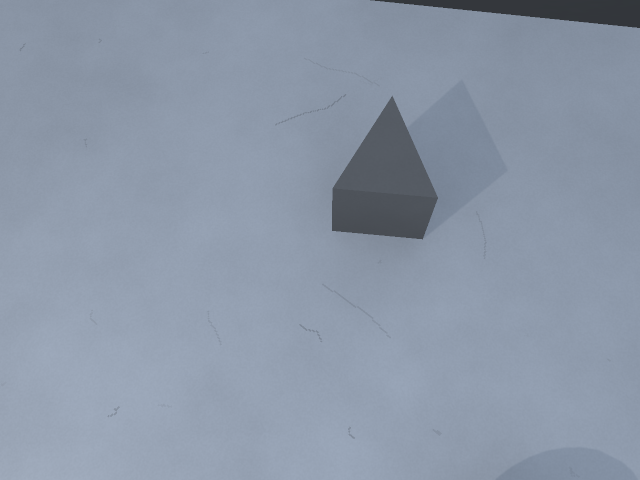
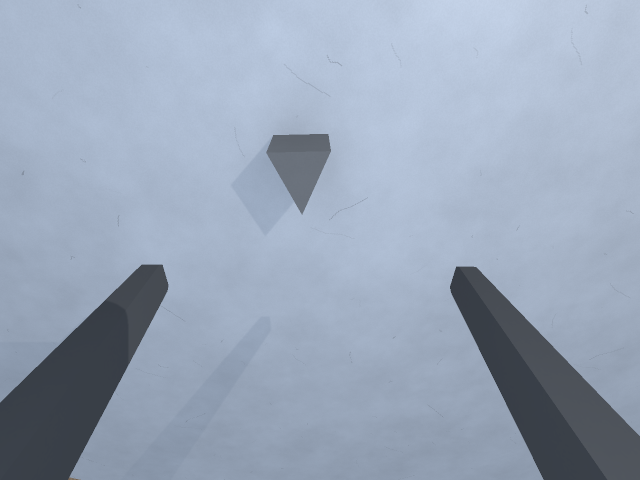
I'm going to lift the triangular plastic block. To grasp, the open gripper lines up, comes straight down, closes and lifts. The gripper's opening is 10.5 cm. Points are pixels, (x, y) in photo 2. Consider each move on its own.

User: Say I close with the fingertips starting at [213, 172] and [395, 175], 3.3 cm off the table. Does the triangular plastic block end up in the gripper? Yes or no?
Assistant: Yes

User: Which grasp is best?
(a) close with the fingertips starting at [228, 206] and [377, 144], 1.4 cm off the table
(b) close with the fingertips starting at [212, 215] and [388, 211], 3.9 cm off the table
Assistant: (a)

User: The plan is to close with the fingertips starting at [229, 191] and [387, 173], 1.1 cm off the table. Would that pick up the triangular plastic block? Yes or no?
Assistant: Yes

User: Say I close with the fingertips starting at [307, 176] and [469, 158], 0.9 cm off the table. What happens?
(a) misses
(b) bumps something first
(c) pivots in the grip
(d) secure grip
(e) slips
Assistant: b

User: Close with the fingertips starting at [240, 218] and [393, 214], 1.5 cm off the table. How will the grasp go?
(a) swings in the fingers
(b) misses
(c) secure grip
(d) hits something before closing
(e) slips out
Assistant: b

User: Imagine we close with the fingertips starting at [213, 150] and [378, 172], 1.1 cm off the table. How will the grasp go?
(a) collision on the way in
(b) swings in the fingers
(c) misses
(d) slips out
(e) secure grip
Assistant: e

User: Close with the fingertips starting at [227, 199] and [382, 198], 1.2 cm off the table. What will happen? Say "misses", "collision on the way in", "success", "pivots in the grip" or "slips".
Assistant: success

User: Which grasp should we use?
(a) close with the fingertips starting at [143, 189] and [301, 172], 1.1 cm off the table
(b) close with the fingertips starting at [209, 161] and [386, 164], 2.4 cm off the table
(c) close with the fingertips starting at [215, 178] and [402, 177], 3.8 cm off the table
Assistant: (b)
